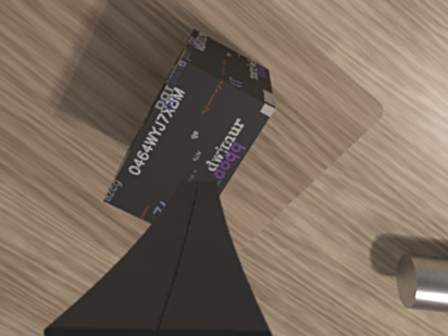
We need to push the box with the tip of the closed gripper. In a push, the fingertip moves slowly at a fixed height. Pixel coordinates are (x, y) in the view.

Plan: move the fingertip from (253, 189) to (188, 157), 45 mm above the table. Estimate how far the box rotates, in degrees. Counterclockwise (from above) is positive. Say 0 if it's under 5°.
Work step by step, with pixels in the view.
In the view, it goes mostly left.
The center of mass is at (191, 130). Projected to the push's height, it's at (190, 136).
The push's line passes below the center of mass.
Pushing left, below the center of mass, turns it clockwise.
Answer: -21
